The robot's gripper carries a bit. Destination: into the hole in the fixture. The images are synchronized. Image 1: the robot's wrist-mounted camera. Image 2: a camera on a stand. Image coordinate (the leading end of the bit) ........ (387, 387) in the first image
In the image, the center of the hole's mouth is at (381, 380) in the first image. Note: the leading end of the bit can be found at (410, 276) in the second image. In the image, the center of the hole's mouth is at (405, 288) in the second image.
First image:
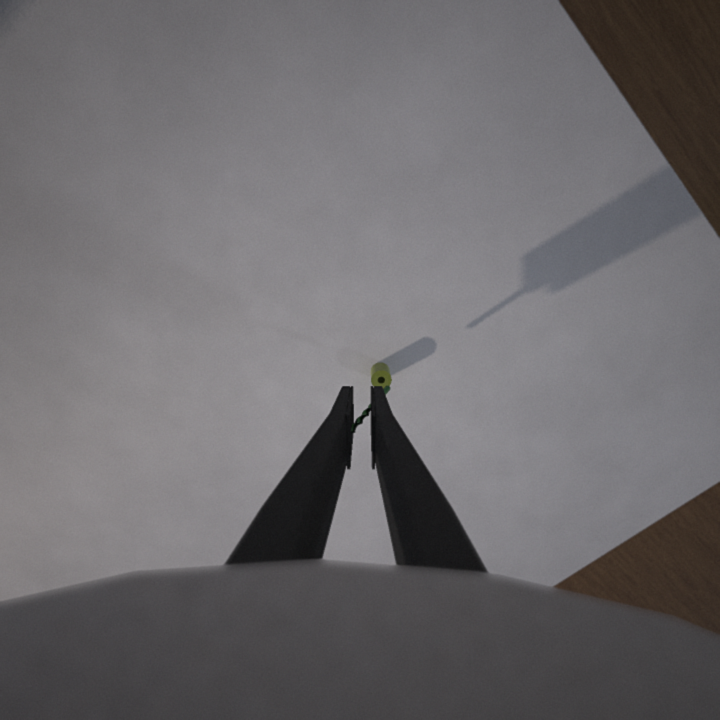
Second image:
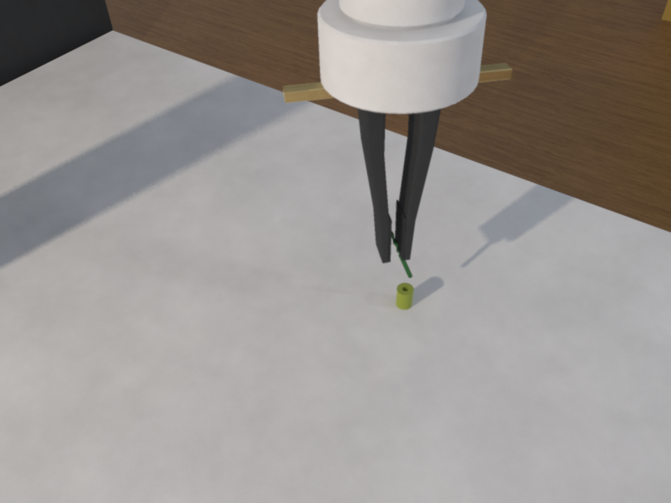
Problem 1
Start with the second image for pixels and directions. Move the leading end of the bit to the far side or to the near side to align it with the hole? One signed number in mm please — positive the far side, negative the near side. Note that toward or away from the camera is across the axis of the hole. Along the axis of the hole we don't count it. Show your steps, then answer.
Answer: The second image: leading end at (410, 276), hole at (405, 288)
The first image: leading end at (387, 387), hole at (381, 380)
Let g be the gap along the axis, d the offset away from the second image's camera, and s the offset to the right in the second image
s ≈ 2.7 mm
In the second image it looks 8.4 mm out along the axis: 0.68 g + 0.74 d = 8.4
In the first image it looks 4.4 mm out along the axis: 0.35 g - 0.84 d + 0.41 s = 4.4
Solving: g = 11.4 mm, d = 0.8 mm
So: -0.8
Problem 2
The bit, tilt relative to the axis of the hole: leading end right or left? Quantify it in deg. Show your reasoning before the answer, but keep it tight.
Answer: Leading end at (410, 276)
30 mm back along its center line: (397, 247)
If it were straight, that would be at (413, 243)
The difference has a component of 16.0 px left
At about 1.6 px/mm, that's 16.0 / 1.6 = 10.0 mm
Its tail end leans asin(10.0 / 30) = 19° that way, so its leading end points right
So: 19° right
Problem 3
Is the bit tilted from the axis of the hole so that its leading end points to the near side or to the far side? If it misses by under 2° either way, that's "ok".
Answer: far side
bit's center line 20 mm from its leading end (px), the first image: (375, 402)
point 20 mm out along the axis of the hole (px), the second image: (407, 268)
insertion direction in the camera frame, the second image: [0.02, 0.72, 0.70]
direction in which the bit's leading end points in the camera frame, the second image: [0.36, 0.64, 0.68]
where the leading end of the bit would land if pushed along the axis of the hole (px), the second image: (409, 288)
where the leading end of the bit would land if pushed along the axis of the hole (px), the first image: (386, 380)
